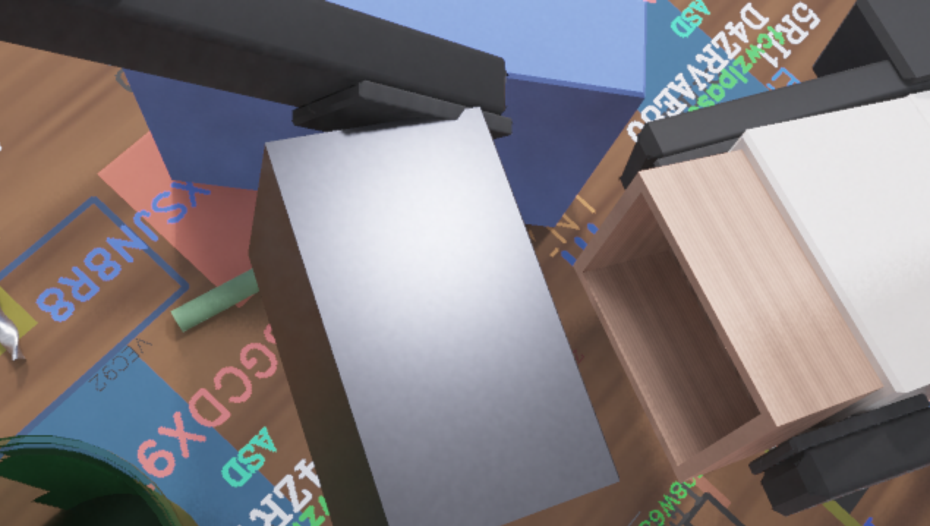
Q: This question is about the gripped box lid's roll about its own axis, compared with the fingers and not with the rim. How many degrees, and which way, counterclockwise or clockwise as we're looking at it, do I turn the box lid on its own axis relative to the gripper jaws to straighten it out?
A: 17 degrees clockwise

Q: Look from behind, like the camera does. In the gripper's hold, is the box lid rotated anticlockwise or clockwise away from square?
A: It's rotated anticlockwise by 17 degrees.

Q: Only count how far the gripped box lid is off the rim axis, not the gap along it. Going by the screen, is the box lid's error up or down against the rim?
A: The error is up on the screen.

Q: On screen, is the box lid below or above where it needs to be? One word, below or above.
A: above

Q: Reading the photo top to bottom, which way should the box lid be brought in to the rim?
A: Toward the bottom

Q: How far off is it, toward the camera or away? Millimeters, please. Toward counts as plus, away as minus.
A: +6.4 mm

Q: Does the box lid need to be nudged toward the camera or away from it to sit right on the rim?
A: Away from it

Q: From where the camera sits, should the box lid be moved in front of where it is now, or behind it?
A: behind

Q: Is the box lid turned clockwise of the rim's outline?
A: Yes.
